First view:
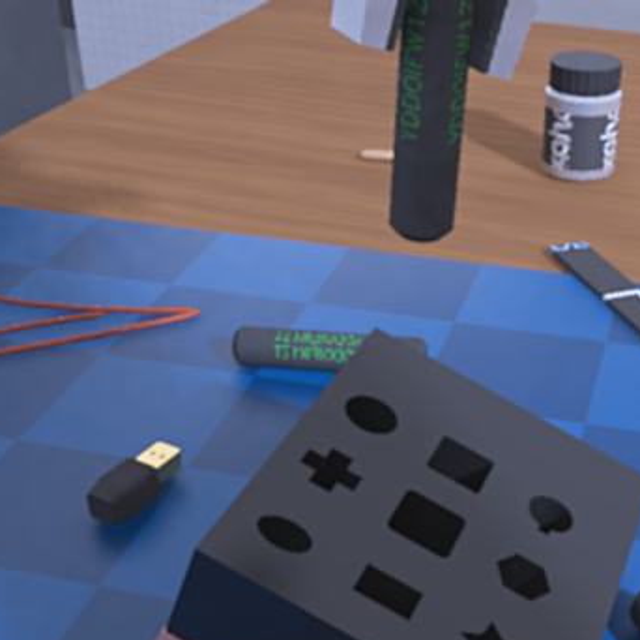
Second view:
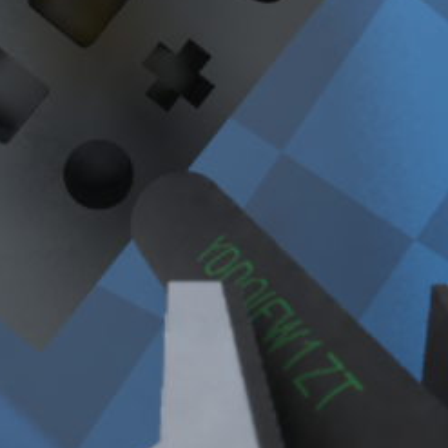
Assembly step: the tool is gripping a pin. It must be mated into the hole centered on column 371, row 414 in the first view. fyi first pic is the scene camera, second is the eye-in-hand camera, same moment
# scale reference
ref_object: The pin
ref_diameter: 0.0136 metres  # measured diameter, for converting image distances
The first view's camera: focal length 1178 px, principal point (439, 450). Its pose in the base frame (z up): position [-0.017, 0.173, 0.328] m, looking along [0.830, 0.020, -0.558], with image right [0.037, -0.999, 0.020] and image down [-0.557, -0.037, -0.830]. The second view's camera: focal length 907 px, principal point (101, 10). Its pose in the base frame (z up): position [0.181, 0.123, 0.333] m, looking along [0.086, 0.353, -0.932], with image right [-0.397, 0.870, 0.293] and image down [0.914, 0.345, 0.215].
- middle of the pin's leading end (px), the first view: (420, 232)
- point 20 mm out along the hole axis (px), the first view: (399, 352)
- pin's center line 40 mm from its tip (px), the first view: (435, 37)
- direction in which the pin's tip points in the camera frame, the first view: [-0.08, 0.81, 0.57]
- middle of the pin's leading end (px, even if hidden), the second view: (174, 213)
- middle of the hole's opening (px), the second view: (98, 174)
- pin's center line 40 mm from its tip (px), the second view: (313, 380)
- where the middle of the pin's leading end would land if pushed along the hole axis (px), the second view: (149, 154)
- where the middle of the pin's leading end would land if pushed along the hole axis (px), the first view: (338, 423)
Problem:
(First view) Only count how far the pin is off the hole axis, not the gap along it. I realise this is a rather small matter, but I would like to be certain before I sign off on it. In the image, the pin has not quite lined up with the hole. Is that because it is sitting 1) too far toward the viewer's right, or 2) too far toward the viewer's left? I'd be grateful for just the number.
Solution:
2
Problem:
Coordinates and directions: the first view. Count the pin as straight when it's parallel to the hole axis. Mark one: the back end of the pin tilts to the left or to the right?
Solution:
left
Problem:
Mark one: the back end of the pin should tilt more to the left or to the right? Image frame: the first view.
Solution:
right
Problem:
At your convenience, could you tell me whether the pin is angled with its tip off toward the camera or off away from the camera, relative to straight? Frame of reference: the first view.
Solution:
Toward
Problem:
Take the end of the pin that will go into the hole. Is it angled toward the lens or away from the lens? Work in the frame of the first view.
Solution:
Toward the lens
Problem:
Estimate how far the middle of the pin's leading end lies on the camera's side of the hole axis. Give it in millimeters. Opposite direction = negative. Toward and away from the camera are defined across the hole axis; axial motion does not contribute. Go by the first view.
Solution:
8.4
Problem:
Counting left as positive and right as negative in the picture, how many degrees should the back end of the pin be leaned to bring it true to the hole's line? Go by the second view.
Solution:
13.7°
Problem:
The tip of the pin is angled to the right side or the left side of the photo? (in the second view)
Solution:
It is angled to the left side.
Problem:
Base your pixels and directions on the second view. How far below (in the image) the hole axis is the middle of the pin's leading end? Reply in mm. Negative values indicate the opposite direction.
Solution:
-3.9
